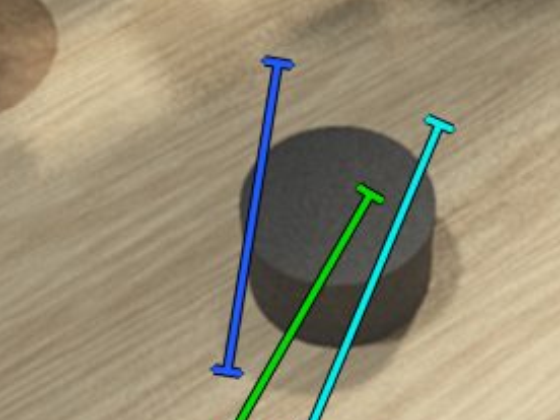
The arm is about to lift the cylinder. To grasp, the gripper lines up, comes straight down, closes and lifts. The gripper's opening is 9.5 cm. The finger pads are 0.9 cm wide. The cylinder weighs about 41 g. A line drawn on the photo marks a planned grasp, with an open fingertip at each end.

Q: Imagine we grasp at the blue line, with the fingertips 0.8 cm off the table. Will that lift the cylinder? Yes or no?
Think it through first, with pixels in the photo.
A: Open fingertips: (227, 371) and (277, 63)
Way in: clear.
The fingers overlap it by 2.1 cm from their tips.
They meet a corner or a slope.
That's too steep for friction to hold.
Answer: No
